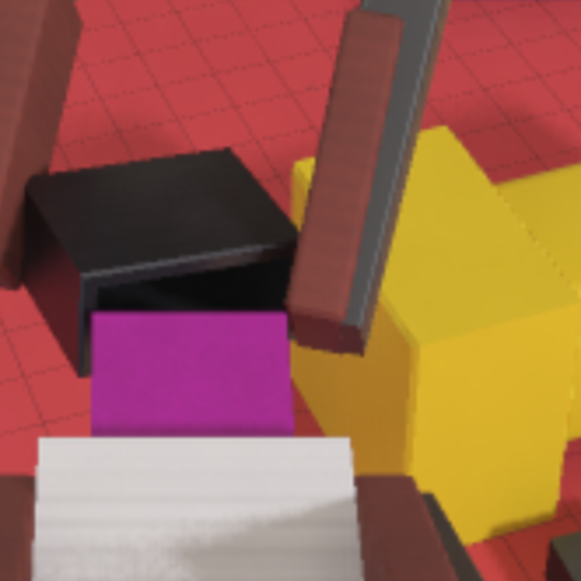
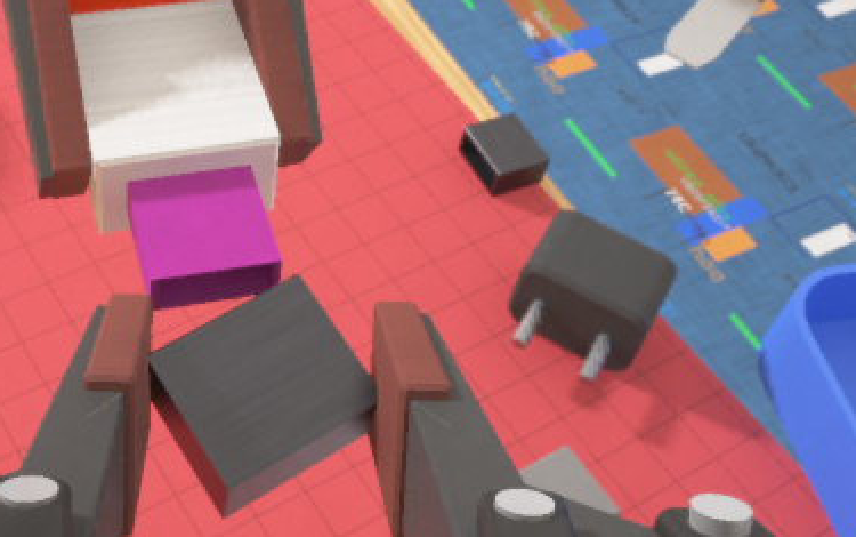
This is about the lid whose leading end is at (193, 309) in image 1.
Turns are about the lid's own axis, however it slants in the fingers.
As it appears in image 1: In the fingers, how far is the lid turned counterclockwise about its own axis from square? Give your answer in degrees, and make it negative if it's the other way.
+3
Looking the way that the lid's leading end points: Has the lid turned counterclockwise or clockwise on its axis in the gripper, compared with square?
clockwise
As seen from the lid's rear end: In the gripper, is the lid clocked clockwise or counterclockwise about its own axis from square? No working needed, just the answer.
clockwise
